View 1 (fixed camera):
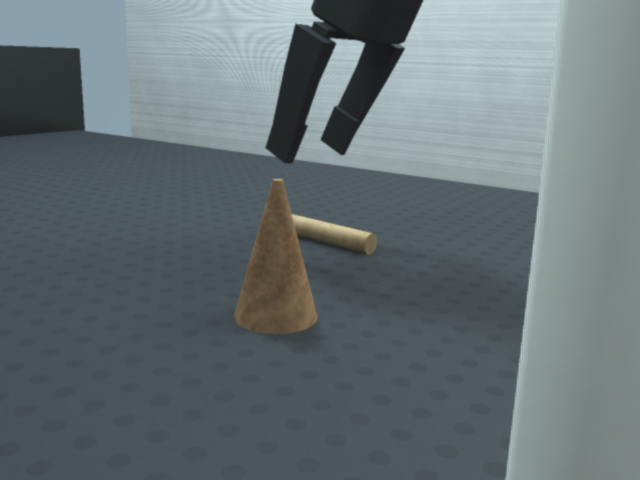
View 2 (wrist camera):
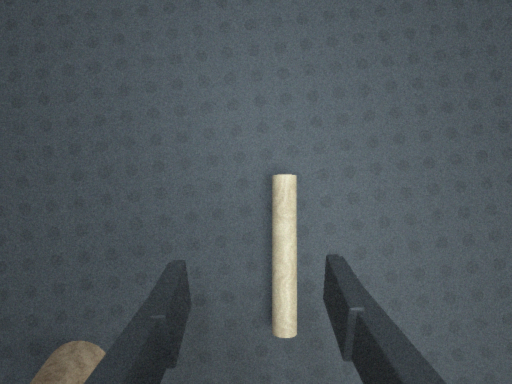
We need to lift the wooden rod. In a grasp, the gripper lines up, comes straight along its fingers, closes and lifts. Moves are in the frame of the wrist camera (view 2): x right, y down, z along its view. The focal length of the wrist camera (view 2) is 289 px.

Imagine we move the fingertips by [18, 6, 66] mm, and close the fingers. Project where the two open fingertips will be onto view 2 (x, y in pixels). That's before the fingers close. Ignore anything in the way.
[236, 261] and [327, 257]

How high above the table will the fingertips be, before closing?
14 mm

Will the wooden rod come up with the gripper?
Yes
